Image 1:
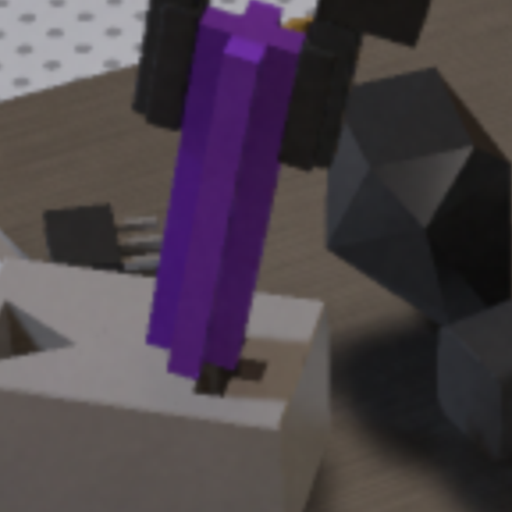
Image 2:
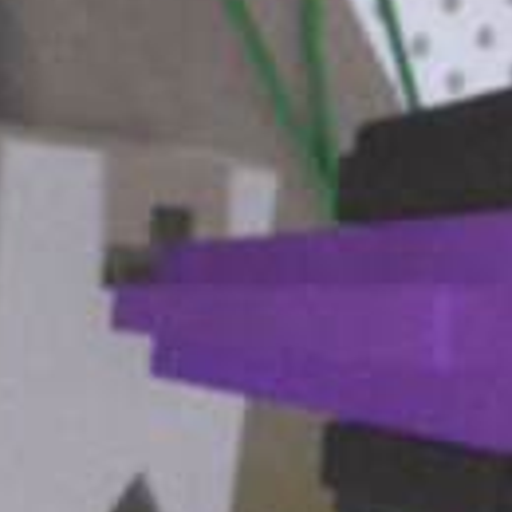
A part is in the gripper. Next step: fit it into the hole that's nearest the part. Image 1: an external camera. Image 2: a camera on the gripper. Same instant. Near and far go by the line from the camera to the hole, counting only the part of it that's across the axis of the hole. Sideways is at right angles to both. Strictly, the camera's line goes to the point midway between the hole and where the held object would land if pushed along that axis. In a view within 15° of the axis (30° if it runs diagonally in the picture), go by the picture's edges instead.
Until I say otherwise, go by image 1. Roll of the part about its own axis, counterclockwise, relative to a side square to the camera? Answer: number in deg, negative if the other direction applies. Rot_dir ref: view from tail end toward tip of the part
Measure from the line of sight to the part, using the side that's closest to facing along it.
-8.3

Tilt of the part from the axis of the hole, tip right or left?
Left

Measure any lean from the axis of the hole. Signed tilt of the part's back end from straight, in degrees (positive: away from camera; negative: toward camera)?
-3.3°

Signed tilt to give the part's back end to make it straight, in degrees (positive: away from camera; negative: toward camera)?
+3.3°

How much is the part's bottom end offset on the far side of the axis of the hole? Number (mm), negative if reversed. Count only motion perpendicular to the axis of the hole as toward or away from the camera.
1.3

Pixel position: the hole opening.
(219,365)

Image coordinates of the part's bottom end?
(193,347)

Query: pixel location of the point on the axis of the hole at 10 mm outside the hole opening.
(217,330)

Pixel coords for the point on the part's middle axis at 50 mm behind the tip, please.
(227,171)

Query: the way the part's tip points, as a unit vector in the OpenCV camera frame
[-0.23, 0.69, 0.69]

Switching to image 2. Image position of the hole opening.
(166,271)

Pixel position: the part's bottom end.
(174,311)

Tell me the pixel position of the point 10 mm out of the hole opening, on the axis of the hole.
(189,283)

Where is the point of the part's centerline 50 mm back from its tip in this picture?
(331,320)

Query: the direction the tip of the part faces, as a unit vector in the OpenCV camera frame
[-0.44, -0.02, 0.90]

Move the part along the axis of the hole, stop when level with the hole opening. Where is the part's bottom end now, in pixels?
(164,305)

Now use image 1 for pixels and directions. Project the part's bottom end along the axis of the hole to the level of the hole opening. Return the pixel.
(195,362)
